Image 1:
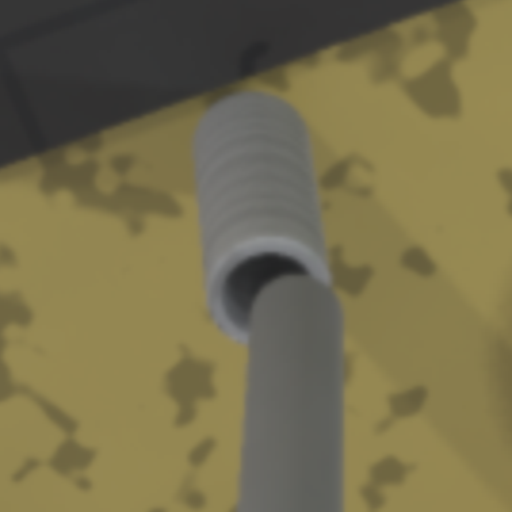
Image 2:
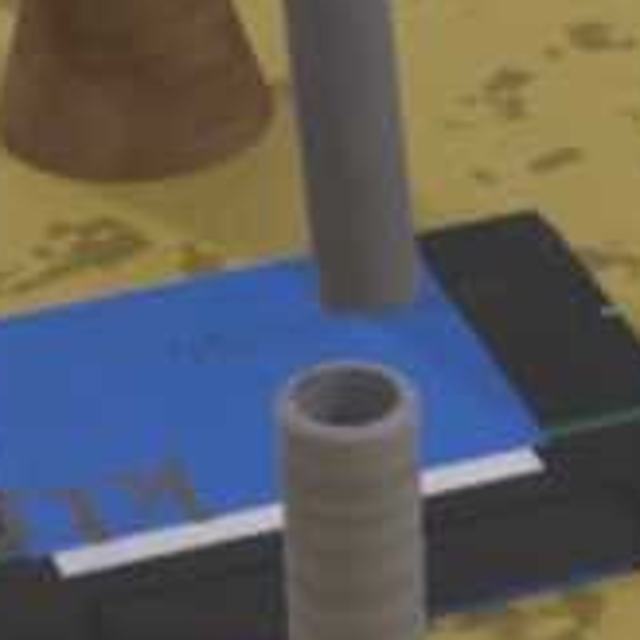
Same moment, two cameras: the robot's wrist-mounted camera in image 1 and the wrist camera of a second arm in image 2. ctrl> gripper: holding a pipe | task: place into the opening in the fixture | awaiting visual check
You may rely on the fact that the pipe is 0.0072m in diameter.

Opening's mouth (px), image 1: [269, 295]

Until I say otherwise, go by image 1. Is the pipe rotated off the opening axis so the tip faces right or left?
Right

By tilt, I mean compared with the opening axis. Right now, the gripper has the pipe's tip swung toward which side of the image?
Right
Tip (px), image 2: [369, 294]
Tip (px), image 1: [297, 319]
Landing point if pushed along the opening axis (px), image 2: [372, 382]
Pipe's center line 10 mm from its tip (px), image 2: [353, 158]
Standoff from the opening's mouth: 7 mm
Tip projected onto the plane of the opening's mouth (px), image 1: [291, 274]

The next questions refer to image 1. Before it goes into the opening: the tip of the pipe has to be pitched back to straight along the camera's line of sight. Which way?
Toward the lens

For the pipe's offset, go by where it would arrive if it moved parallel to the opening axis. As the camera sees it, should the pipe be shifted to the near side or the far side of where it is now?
the far side
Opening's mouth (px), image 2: [346, 396]
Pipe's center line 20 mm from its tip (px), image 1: [293, 410]

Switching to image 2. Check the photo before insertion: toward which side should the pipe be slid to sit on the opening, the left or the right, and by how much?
The left, 2 mm

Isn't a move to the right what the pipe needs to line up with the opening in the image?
No
